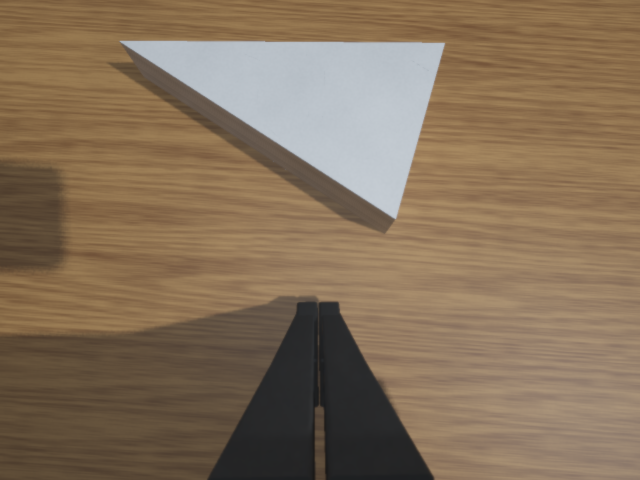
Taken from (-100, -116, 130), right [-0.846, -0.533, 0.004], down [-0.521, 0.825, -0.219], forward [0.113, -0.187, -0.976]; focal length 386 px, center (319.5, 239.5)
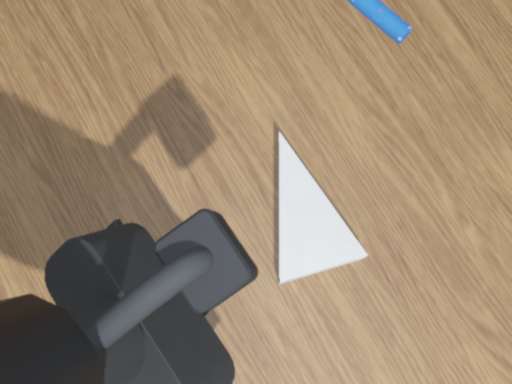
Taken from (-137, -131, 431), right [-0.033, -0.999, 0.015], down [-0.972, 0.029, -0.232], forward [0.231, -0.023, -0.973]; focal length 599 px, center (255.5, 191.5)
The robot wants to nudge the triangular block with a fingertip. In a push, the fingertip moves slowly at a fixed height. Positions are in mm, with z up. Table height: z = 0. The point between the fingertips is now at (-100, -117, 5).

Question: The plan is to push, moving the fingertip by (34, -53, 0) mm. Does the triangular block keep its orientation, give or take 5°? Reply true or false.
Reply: false
